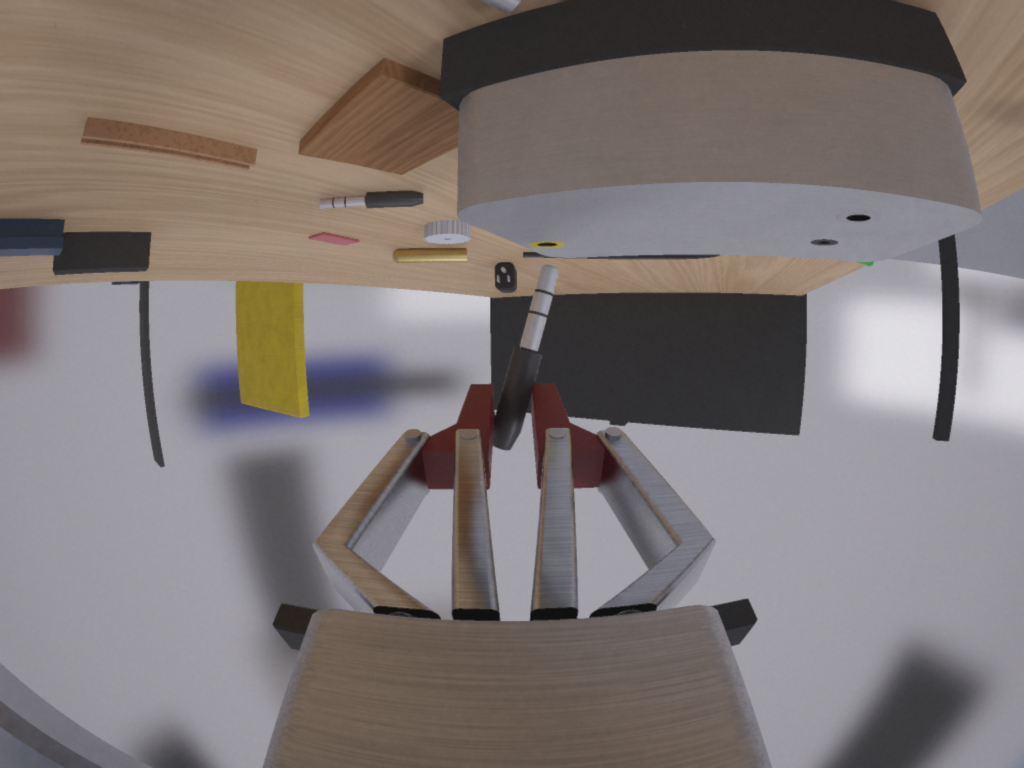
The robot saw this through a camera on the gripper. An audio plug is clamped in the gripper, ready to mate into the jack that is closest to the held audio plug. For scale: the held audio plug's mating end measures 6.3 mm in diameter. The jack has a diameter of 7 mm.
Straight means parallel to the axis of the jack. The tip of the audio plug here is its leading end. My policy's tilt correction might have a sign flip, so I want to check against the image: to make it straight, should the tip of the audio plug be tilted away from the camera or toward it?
The tip should be tilted toward the camera.
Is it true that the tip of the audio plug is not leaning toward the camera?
Yes
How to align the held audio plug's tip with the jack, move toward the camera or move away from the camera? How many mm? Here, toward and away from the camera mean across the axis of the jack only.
0 mm
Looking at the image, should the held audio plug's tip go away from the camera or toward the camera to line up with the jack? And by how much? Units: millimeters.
0 mm
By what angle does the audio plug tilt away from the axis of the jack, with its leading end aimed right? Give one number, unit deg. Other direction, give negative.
15.5
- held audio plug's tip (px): (550, 266)
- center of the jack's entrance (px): (547, 244)
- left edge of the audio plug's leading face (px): (544, 265)
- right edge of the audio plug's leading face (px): (557, 268)
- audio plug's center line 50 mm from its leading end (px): (512, 408)
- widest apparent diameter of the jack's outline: 21 px
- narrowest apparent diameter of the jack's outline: 4 px
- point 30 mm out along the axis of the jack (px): (548, 331)
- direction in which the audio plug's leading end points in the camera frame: [0.26, -0.96, -0.09]
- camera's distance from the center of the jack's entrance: 14.2 cm
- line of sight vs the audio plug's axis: 77.9 degrees
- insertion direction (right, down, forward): [-0.01, -0.99, -0.13]
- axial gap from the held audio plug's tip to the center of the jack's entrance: 8 mm
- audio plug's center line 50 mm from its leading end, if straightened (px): (551, 412)
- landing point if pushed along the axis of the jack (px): (550, 244)
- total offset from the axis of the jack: 1 mm
